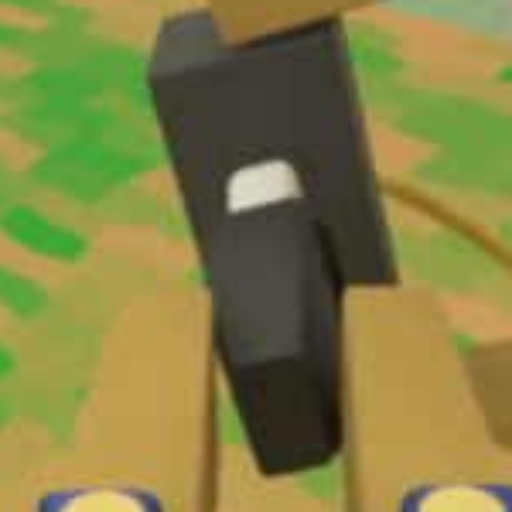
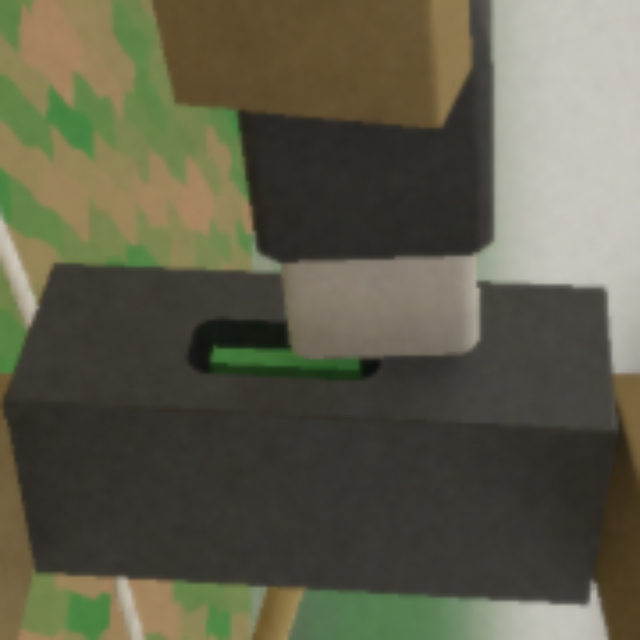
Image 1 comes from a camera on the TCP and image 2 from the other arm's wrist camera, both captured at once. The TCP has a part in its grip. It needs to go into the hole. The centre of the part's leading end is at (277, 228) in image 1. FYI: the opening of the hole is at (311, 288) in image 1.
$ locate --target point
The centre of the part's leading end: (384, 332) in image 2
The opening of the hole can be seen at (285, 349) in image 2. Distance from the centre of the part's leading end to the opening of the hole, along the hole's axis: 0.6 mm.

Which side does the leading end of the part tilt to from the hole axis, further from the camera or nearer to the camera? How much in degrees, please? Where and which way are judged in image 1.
4 deg nearer
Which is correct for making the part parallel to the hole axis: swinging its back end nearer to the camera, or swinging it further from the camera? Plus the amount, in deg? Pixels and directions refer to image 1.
4 deg nearer
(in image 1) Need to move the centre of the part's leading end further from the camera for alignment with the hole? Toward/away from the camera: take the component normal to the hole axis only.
Yes
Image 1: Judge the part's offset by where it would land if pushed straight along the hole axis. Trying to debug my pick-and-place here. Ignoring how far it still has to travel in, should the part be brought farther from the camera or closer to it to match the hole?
Farther
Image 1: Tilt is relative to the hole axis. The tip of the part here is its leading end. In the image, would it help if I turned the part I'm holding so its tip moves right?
Yes
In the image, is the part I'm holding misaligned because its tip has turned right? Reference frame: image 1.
No
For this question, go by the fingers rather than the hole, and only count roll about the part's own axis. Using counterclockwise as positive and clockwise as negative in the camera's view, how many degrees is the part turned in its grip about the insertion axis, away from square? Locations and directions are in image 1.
+15°
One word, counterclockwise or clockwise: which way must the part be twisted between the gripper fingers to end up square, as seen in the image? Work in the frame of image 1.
clockwise
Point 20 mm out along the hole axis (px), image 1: (308, 407)
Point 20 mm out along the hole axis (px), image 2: (276, 71)
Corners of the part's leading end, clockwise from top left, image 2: (295, 310), (477, 304), (478, 356), (289, 362)
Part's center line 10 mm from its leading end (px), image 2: (375, 205)
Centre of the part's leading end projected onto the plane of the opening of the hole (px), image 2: (384, 340)
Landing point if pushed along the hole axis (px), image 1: (278, 225)
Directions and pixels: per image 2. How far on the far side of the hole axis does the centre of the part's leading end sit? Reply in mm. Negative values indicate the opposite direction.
+0.9
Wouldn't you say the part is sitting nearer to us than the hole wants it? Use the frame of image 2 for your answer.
No
